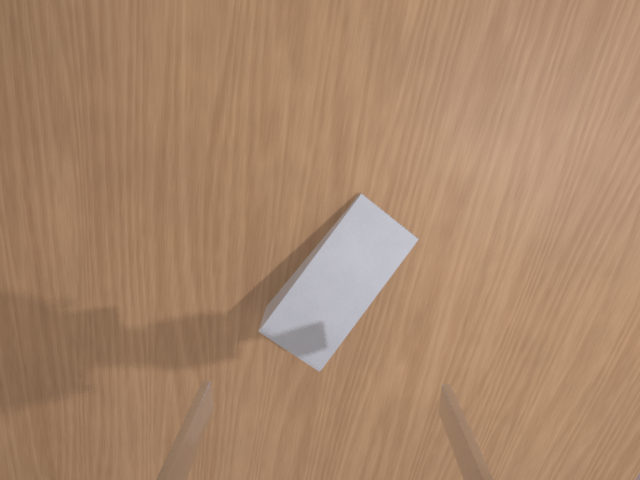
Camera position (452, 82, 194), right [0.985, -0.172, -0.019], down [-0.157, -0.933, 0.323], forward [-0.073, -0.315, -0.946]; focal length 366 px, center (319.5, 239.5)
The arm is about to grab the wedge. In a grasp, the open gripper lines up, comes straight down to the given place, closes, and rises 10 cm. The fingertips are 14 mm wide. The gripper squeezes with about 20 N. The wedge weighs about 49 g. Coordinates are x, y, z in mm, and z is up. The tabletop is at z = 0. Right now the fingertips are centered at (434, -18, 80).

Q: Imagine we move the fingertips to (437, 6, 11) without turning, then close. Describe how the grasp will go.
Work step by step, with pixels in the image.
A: Open fingertips: (244, 267) and (405, 268)
Their height above the table: 11 mm
Way in: clear.
The fingers overlap it by 7 mm from their tips.
They meet a corner or a slope.
That's too steep for friction to hold.
Answer: It slips out of the fingers as they lift.
